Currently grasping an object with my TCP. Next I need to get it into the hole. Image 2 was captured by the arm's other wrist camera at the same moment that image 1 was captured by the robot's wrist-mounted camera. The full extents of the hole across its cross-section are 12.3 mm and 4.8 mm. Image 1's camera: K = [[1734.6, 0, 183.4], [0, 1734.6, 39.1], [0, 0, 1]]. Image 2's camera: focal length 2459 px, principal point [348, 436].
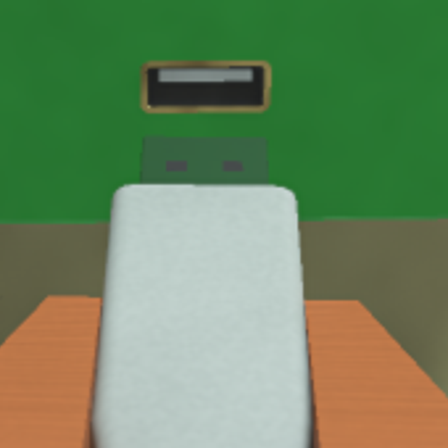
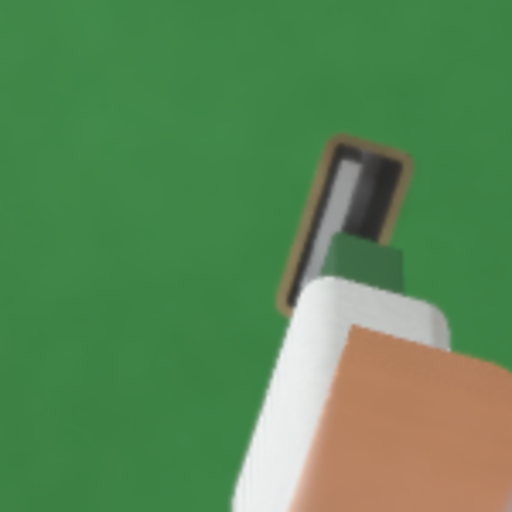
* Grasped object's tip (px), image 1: [204, 155]
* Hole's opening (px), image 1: [205, 86]
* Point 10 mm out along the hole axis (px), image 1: [209, 134]
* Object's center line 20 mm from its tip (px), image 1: [203, 273]
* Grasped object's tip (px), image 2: [339, 324]
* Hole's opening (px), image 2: [343, 234]
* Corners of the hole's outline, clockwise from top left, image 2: [336, 141], [405, 161], [350, 324], [284, 305]
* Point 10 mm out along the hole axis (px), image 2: [345, 289]
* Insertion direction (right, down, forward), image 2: [-0.01, -0.42, 0.91]
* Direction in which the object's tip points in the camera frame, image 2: [0.00, -0.46, 0.89]
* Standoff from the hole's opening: 14.4 mm
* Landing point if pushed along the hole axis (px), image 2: [338, 242]
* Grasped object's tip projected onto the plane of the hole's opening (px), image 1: [199, 85]
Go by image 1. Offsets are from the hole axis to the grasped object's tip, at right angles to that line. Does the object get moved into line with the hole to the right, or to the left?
right
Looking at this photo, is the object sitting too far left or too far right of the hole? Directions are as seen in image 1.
It's sitting too far left.
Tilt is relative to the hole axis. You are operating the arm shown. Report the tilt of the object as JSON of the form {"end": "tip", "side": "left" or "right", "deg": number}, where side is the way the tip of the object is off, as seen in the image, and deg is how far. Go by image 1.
{"end": "tip", "side": "right", "deg": 3}
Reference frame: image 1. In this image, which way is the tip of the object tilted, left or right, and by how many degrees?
Right, 3 degrees
